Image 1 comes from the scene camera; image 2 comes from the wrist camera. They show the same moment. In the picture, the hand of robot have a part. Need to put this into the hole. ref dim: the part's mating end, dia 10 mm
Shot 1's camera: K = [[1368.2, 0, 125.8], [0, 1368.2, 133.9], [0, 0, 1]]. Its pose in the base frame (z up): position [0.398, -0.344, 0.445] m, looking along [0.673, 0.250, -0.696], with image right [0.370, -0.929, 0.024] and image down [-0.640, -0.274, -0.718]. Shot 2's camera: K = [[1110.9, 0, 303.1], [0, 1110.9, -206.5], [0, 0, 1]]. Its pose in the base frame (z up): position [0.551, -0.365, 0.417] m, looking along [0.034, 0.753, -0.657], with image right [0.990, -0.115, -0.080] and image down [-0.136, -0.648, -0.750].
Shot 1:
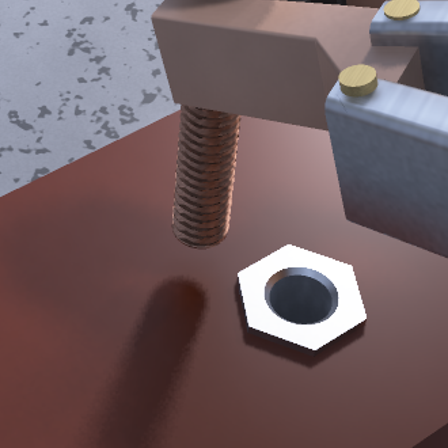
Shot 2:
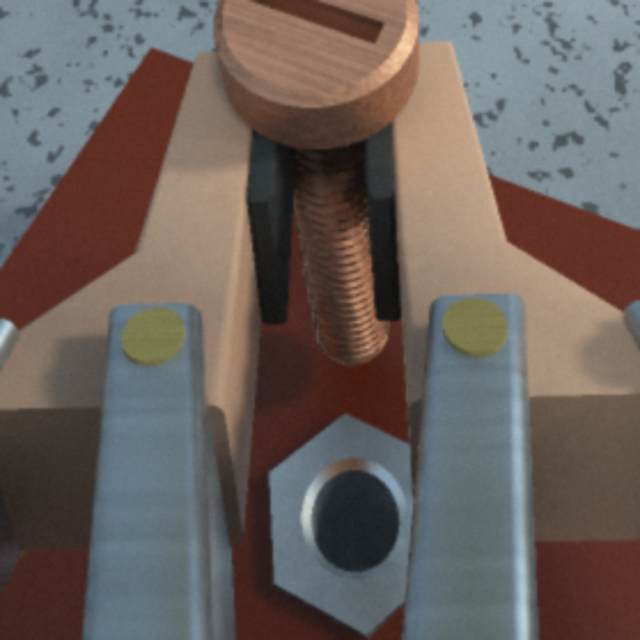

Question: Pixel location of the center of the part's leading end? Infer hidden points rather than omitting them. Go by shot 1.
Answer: [199, 229]

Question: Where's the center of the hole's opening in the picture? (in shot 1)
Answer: [301, 295]

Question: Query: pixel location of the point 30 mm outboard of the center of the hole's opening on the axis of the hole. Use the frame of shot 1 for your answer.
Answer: [323, 173]

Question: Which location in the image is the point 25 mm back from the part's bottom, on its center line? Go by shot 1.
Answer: [209, 125]

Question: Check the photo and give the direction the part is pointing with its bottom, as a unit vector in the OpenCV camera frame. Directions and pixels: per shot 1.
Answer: [-0.02, 0.72, 0.70]

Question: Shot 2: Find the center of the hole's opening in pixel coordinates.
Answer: [354, 516]

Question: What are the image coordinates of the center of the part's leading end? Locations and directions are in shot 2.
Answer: [352, 328]

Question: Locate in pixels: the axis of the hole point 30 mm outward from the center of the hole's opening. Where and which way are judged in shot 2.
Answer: [340, 423]

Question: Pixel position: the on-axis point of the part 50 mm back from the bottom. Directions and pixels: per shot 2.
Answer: [326, 115]

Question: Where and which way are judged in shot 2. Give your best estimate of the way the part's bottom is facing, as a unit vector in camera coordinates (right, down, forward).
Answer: [0.08, 0.75, 0.66]

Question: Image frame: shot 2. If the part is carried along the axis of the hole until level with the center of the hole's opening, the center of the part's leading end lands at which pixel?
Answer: [354, 345]

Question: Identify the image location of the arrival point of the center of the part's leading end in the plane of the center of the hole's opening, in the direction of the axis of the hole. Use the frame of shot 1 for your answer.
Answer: [198, 249]

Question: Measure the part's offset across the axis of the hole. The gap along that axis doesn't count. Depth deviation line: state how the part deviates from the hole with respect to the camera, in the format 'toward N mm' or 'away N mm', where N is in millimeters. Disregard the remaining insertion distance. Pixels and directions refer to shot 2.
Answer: away 19.8 mm

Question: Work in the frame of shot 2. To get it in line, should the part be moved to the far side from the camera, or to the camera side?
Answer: To the camera side, 19.8 mm.
